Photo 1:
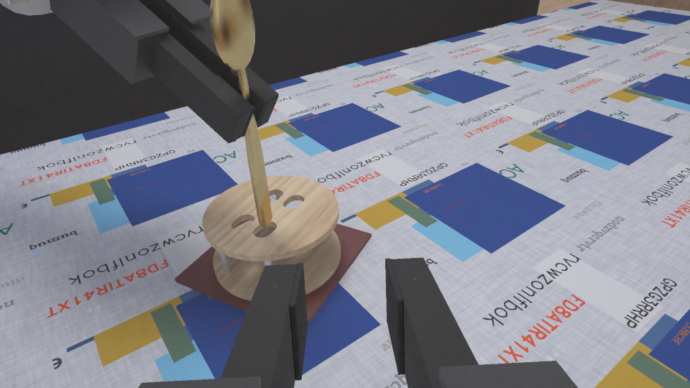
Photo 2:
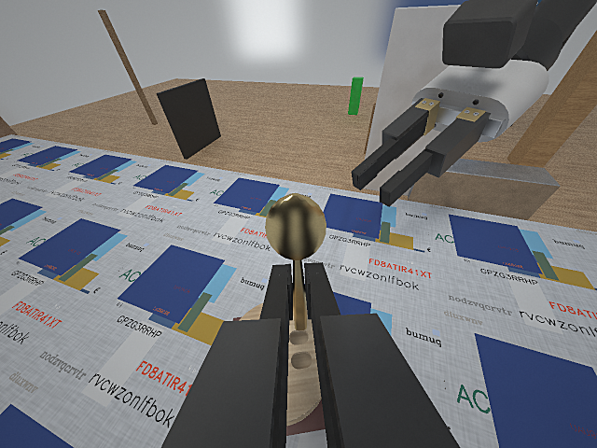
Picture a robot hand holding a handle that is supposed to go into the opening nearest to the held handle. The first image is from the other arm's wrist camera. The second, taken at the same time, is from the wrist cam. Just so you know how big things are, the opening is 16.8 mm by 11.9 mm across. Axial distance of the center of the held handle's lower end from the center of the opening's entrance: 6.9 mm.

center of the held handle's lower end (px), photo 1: (266, 224)
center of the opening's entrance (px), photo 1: (265, 229)
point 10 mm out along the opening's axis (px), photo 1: (262, 216)
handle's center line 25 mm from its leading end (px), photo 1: (260, 190)
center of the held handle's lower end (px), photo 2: (300, 328)
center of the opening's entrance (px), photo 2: (298, 337)
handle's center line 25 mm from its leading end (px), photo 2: (300, 316)
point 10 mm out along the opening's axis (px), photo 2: (298, 332)
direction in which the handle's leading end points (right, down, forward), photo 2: [0.03, 0.71, 0.71]
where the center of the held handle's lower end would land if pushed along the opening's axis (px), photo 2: (301, 331)
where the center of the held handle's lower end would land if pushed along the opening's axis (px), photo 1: (267, 233)
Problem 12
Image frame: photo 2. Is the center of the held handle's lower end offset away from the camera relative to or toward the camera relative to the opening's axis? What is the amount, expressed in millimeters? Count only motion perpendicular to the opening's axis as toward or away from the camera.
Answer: 4.1 mm away
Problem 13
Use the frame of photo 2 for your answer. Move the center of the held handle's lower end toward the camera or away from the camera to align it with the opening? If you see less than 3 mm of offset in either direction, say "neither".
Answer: toward
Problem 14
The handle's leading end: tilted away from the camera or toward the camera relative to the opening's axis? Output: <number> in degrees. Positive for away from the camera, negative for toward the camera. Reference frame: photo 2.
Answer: 0
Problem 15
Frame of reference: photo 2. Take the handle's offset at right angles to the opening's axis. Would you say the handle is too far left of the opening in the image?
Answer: No
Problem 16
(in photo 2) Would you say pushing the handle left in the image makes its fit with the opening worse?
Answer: No
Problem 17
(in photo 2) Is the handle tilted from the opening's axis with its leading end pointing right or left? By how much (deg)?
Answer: 0°
